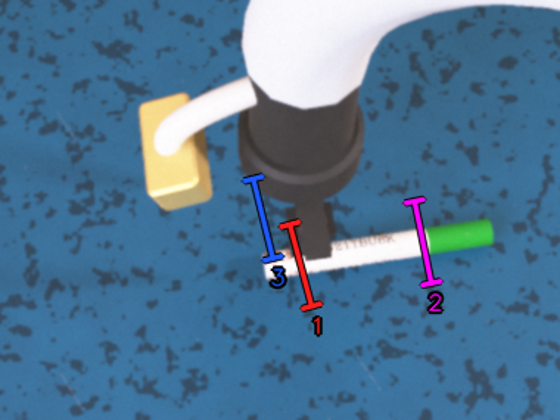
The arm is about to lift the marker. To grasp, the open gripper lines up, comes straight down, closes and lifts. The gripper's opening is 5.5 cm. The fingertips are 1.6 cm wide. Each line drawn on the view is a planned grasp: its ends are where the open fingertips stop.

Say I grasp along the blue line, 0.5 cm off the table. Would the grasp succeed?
No
